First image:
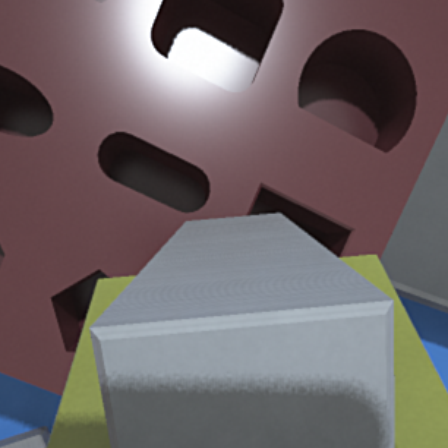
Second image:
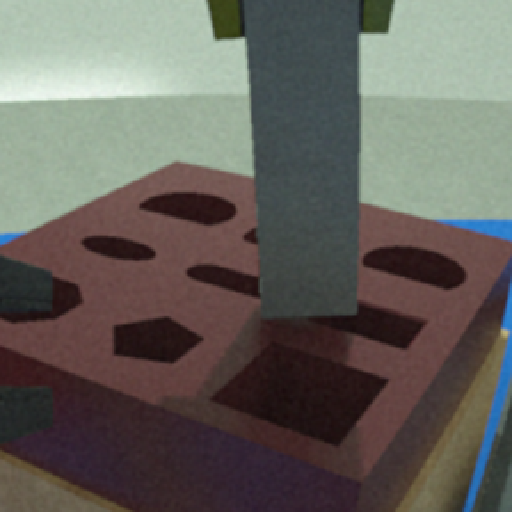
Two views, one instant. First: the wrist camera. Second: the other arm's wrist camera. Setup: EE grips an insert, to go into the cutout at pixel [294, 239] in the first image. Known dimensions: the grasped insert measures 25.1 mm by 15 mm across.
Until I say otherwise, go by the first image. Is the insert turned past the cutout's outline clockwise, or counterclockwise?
counterclockwise

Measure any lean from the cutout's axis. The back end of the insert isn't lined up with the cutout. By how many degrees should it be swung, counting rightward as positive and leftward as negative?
+5.2°

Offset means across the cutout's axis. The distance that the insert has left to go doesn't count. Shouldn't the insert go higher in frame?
Yes

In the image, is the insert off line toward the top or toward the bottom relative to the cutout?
Toward the bottom

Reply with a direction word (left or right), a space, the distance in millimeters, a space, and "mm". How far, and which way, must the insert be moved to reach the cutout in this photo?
right 17.0 mm

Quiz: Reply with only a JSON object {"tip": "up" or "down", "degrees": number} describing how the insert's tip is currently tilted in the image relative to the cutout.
{"tip": "up", "degrees": 7.0}

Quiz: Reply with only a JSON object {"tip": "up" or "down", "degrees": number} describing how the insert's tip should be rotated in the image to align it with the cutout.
{"tip": "down", "degrees": 7.0}
